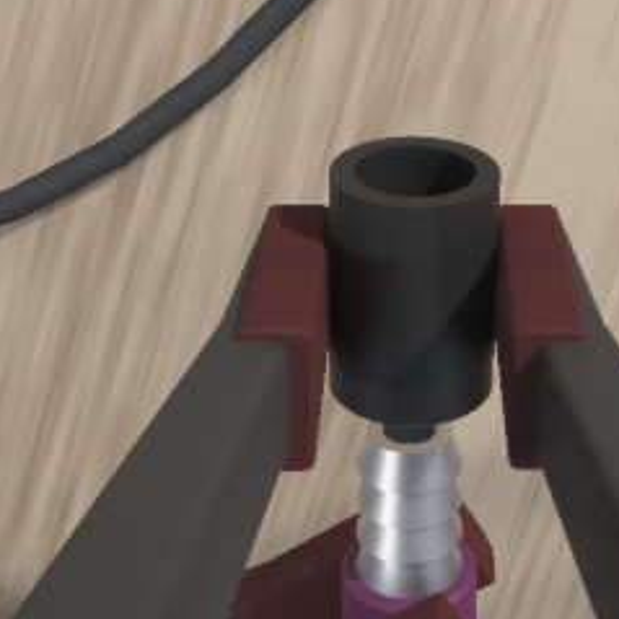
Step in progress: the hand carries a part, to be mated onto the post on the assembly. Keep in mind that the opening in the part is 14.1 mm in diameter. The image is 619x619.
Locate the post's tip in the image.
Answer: (409, 429)
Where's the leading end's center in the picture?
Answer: (410, 381)
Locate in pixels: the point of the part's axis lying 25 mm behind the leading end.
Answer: (414, 188)
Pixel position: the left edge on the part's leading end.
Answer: (328, 380)
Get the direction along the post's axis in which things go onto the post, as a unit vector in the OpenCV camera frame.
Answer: [-0.01, 0.97, 0.26]
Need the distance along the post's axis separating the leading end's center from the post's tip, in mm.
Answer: 11.7 mm
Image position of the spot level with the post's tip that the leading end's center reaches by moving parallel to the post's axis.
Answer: (410, 467)
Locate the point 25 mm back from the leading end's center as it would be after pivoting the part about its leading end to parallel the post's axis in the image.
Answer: (411, 187)
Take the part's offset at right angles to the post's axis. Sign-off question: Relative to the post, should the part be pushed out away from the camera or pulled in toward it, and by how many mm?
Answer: Out away from the camera, 8.3 mm
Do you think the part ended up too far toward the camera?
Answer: Yes
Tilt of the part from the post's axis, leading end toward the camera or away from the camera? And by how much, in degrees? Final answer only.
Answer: away, 0.9°
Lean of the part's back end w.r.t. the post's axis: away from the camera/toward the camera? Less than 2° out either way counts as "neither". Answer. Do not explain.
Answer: neither
